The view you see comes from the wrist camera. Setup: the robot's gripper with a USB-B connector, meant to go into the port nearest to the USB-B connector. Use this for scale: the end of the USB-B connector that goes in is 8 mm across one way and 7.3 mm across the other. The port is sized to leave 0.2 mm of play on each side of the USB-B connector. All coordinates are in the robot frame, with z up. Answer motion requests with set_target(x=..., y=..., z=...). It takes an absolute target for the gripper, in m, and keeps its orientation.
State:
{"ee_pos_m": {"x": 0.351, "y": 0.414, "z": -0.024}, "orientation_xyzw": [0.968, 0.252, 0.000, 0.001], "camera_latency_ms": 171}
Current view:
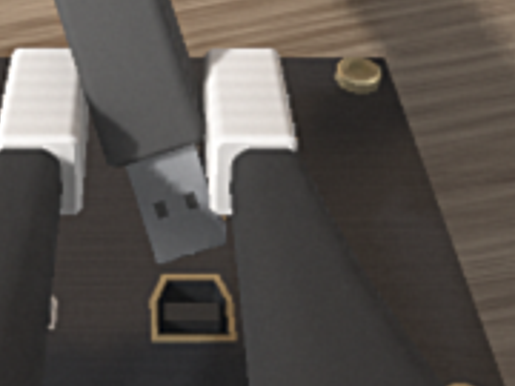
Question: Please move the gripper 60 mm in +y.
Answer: set_target(x=0.351, y=0.474, z=-0.024)
